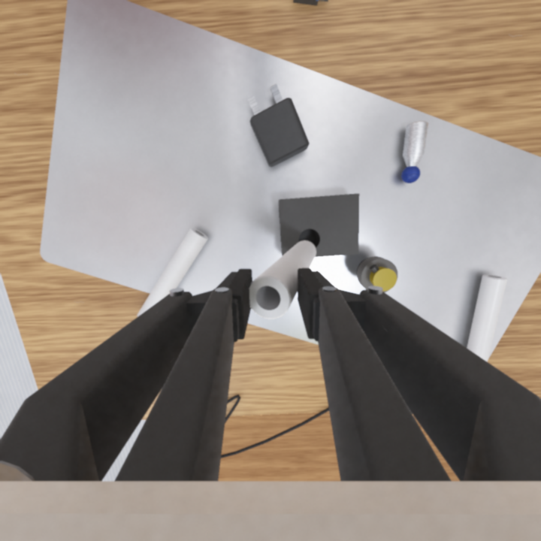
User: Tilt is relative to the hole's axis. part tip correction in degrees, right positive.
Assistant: -15

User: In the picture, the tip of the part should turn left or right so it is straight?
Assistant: left

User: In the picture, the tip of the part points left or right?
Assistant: right

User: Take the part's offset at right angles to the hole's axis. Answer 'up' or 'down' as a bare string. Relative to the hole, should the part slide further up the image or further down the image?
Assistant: up

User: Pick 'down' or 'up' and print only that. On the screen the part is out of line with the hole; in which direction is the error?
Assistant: down

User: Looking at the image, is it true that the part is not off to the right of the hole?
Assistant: Yes
